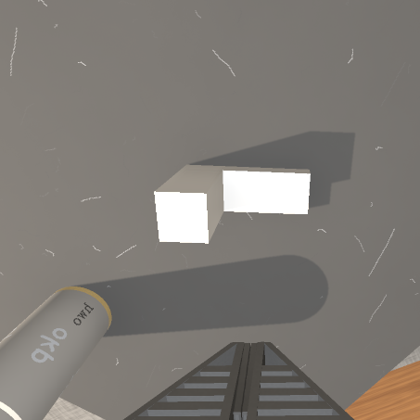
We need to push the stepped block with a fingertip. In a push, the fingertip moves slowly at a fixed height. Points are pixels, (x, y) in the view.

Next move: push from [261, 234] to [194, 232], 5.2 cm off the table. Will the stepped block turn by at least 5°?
Yes.

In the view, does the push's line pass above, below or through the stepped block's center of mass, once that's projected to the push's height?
Below it

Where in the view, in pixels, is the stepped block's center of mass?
[218, 196]

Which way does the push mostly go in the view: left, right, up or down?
left
